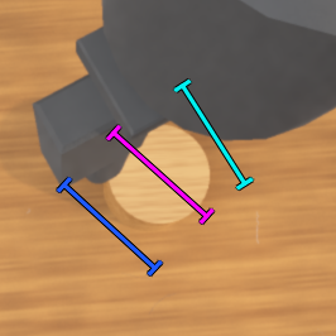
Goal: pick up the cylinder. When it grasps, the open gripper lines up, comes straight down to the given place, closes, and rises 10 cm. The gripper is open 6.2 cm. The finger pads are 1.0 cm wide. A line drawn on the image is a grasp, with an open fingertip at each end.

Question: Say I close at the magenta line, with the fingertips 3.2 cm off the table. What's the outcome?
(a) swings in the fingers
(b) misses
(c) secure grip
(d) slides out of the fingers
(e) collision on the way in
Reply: c
